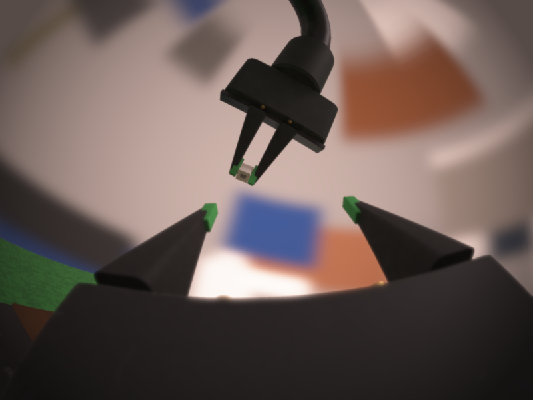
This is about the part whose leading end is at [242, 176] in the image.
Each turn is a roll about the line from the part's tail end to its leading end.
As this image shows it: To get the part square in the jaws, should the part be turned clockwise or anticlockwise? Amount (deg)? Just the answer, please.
7 degrees clockwise

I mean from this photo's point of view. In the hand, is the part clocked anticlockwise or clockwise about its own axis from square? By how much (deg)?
7 degrees anticlockwise

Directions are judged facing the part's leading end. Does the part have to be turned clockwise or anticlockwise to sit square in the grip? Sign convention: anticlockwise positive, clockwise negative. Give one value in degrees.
-7

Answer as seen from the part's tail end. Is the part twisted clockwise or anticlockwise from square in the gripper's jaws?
Clockwise
